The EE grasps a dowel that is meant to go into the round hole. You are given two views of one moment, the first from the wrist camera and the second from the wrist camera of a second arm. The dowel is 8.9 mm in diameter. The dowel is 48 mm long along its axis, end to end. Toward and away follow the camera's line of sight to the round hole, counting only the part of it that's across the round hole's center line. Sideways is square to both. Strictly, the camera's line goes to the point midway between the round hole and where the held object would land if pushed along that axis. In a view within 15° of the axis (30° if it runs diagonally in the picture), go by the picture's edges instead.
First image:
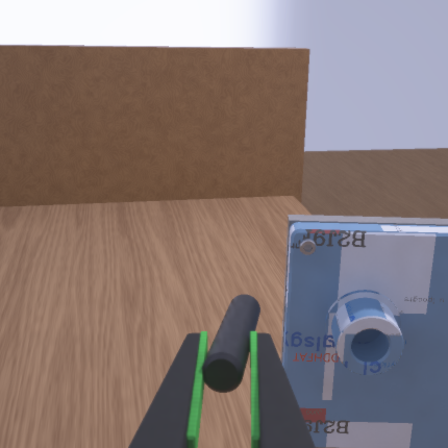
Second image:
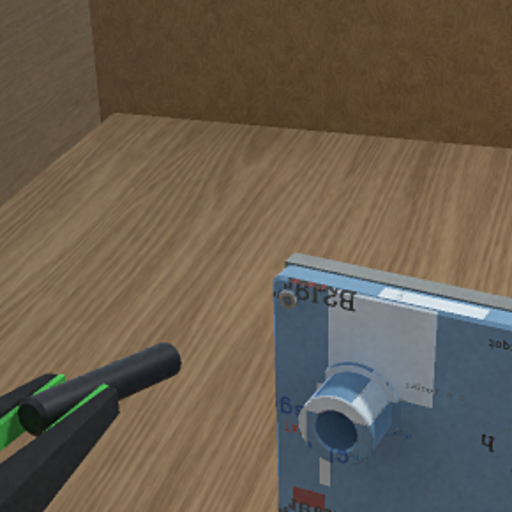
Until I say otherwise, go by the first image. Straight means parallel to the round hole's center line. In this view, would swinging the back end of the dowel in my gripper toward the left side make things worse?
Yes
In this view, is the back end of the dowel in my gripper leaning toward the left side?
Yes
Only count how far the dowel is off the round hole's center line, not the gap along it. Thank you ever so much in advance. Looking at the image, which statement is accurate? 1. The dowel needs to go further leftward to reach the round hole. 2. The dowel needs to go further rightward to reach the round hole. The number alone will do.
2
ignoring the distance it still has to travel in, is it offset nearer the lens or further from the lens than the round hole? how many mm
nearer the lens, 27.1 mm
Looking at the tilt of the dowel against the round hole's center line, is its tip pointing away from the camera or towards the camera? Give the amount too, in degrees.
11 degrees away
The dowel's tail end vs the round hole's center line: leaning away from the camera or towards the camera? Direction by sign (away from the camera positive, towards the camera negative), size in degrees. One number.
-11
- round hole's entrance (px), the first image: [370, 346]
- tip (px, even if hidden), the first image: [244, 308]
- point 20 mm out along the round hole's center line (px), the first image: [383, 383]
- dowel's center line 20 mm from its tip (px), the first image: [236, 331]
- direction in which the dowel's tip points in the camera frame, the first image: [0.10, -0.12, 0.99]
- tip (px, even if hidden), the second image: [169, 358]
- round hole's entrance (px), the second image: [334, 431]
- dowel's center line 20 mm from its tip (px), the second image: [115, 381]
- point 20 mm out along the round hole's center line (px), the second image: [299, 473]
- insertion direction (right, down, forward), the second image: [0.38, -0.45, 0.81]
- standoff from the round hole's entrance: 12.7 mm
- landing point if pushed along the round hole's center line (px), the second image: [196, 335]
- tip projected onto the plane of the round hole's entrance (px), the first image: [245, 289]
